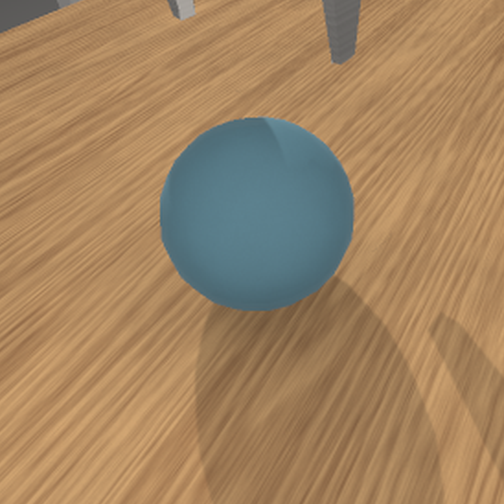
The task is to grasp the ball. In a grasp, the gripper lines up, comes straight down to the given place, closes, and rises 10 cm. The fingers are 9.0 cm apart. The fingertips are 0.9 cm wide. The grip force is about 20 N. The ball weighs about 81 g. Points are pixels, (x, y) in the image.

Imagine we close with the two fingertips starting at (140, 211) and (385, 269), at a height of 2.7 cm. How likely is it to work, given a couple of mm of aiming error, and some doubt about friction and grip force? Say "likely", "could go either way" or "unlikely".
likely
